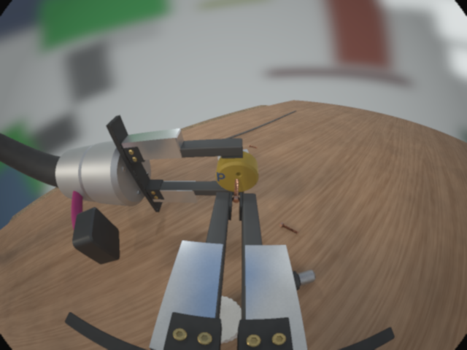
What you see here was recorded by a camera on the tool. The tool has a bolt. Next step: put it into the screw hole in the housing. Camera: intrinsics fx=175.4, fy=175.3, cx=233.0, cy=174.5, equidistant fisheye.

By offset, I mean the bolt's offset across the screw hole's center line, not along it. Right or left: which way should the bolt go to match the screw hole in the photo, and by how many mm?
Right, 1 mm
